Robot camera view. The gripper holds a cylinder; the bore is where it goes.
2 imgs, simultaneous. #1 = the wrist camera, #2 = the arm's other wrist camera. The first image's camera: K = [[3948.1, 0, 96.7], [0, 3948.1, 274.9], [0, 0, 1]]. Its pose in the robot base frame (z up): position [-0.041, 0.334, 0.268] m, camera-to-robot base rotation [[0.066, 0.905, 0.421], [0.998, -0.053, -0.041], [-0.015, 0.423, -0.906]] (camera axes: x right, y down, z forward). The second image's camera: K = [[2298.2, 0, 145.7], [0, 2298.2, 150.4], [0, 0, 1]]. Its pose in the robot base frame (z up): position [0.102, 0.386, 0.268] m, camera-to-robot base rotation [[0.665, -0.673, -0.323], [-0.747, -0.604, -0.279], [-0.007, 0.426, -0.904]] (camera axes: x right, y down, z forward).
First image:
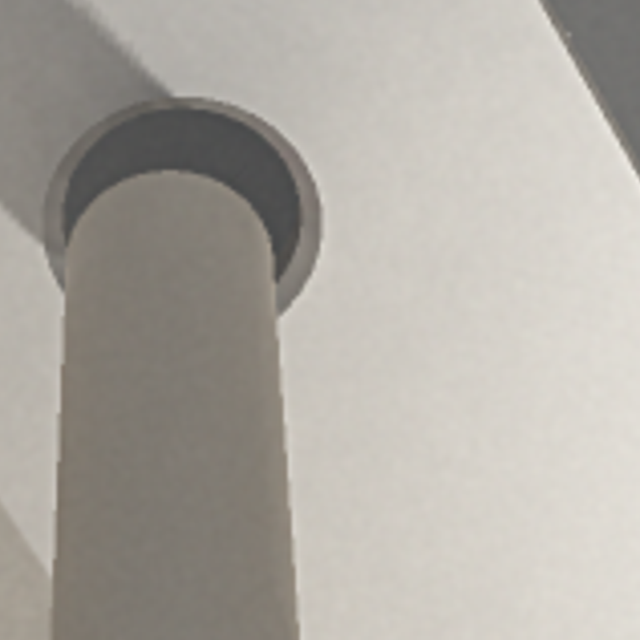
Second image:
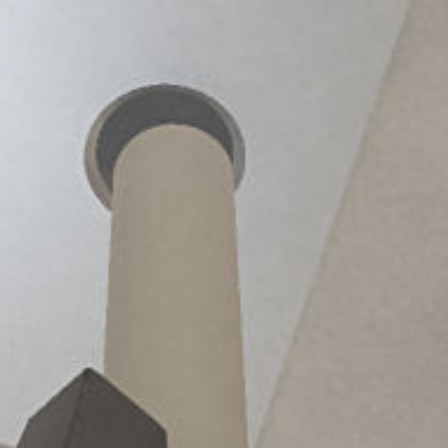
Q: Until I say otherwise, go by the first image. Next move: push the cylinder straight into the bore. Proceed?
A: Yes. It's lined up and straight, so slide it straight in.
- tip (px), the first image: (169, 265)
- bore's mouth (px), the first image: (182, 226)
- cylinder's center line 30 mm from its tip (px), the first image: (174, 568)
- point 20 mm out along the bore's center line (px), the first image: (184, 410)
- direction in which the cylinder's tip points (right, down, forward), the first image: [0.01, -0.42, 0.91]
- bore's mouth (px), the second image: (164, 158)
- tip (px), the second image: (173, 178)
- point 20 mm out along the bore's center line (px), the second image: (164, 269)
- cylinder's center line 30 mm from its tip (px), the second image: (173, 359)
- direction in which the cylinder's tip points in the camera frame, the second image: [0.01, -0.42, 0.91]
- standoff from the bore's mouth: 3.7 mm
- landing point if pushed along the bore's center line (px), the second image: (173, 159)
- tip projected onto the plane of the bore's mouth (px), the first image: (169, 234)

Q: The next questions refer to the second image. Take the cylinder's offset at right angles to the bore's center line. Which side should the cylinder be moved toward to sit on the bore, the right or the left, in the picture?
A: left

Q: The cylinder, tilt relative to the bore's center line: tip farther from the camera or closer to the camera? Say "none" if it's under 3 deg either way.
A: none
